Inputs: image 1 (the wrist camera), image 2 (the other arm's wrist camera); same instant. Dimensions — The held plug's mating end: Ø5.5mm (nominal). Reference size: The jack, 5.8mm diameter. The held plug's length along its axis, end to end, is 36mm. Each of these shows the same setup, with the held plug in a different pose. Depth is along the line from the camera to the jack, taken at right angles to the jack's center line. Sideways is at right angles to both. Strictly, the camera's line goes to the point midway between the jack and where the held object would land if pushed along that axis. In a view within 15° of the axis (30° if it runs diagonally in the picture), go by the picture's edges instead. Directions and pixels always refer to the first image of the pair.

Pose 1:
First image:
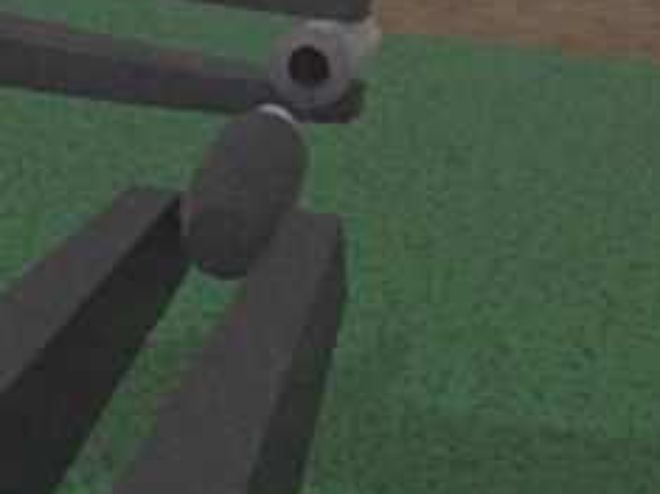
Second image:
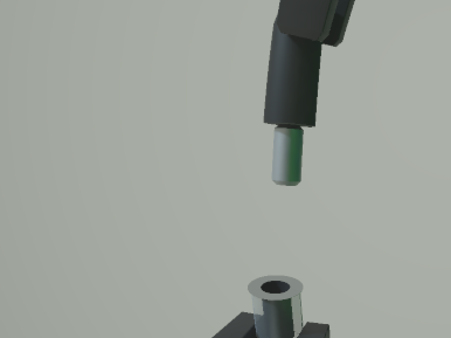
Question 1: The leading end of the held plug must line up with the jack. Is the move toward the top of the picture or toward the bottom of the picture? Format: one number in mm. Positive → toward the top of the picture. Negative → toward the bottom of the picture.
2.8
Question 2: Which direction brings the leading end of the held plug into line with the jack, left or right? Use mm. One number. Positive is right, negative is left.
-1.2
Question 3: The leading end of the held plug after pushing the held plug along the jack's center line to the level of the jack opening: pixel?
(318, 89)

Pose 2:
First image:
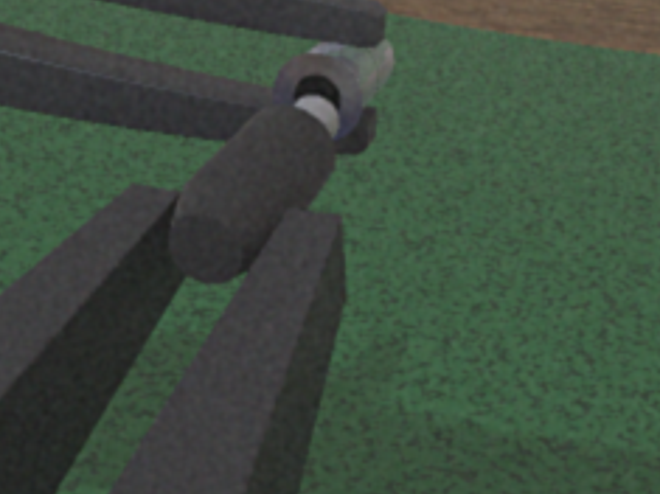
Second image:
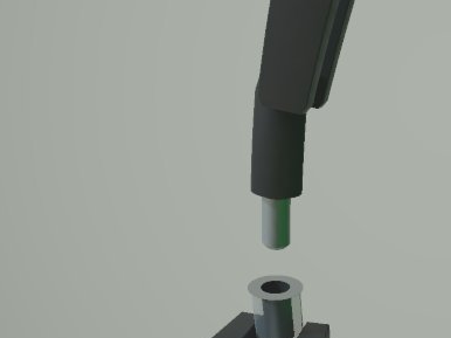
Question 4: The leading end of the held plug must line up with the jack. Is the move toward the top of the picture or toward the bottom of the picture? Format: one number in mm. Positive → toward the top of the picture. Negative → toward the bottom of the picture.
0.2
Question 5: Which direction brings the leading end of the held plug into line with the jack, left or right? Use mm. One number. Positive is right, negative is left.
-1.9
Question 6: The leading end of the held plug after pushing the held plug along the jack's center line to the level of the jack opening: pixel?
(333, 100)

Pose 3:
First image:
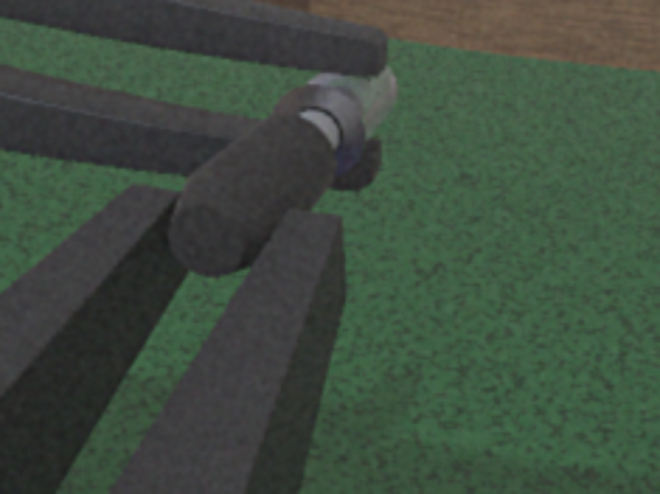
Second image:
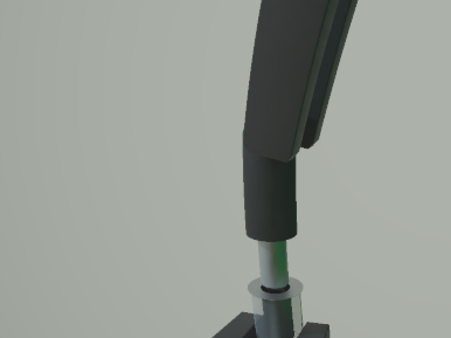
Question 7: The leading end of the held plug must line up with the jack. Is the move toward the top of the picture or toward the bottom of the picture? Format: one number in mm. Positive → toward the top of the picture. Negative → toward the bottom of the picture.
0.0
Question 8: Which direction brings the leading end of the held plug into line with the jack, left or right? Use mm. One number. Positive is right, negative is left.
0.0
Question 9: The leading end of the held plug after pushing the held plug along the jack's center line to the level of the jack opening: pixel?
(317, 131)

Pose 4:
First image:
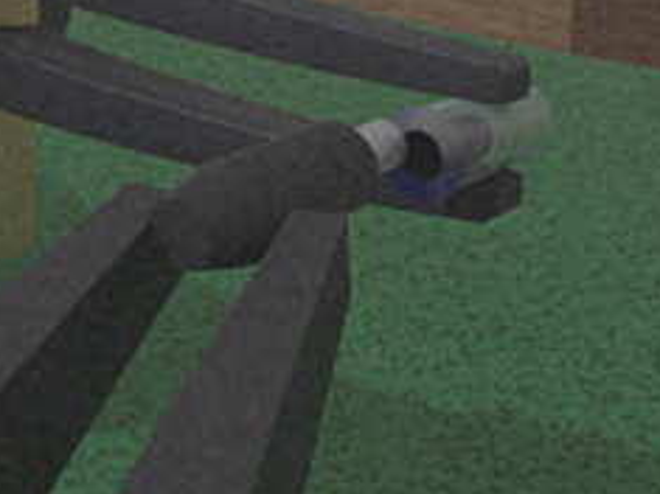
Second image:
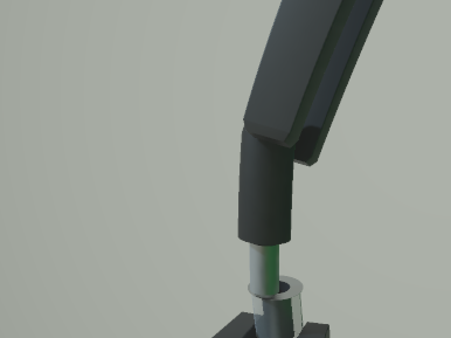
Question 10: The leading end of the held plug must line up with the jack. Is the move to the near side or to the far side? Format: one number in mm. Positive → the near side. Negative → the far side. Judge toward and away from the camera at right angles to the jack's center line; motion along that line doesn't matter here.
3.2
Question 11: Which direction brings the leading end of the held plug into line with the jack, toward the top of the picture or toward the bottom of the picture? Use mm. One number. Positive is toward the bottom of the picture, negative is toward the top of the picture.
2.5
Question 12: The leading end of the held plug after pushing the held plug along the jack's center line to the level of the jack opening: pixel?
(389, 141)

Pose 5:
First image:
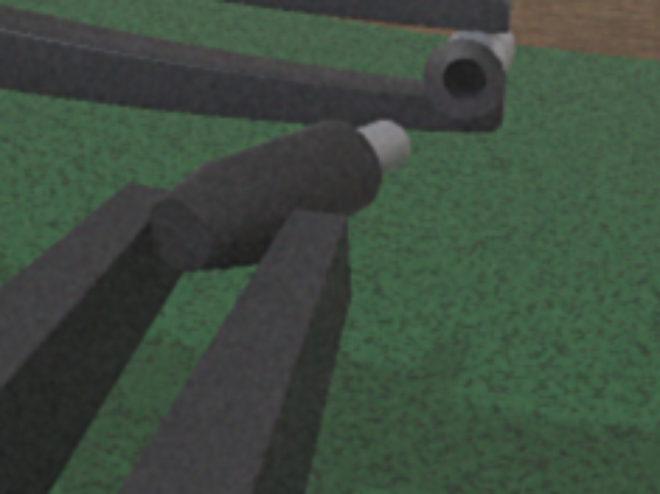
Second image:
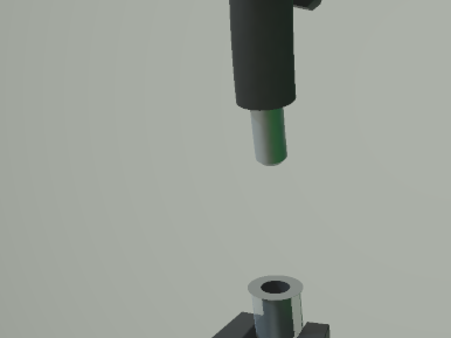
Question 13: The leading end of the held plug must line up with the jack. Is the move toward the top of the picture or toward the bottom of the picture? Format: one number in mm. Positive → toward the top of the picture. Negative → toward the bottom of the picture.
2.0
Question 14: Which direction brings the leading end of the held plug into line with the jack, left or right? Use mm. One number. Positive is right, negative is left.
4.9
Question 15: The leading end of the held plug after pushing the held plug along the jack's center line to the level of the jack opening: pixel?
(427, 91)
